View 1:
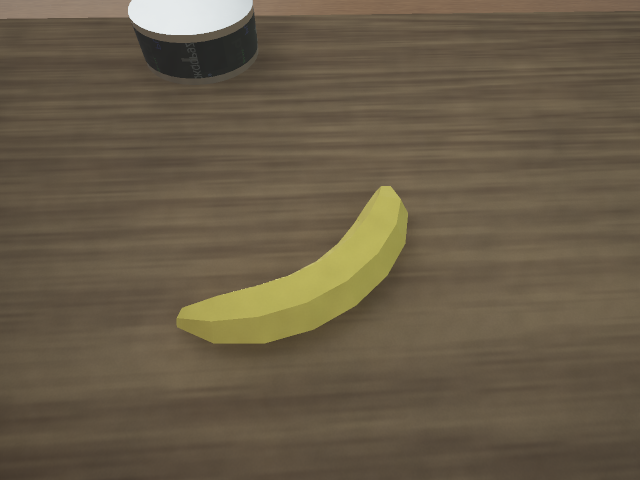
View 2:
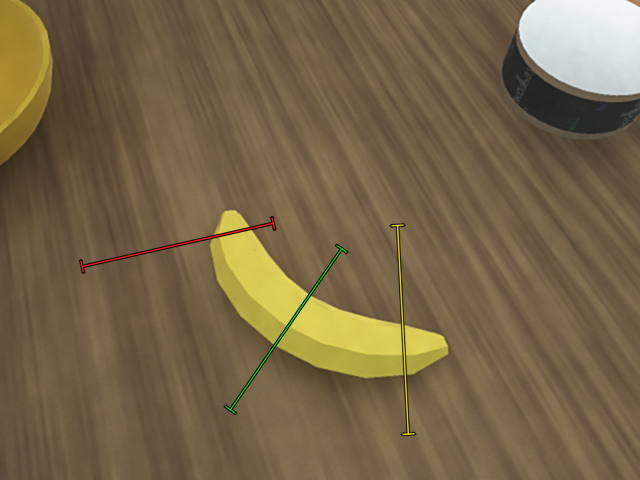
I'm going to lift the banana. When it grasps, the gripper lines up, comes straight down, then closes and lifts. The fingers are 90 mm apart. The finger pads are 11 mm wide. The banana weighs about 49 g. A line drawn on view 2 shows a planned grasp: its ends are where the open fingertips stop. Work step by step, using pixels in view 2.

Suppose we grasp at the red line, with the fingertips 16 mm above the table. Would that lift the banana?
Open fingertips: [82, 266] and [273, 223]
Way in: clear.
The fingers overlap it by 5 mm from their tips.
They meet a corner or a slope.
That's too steep for friction to hold.
Answer: No
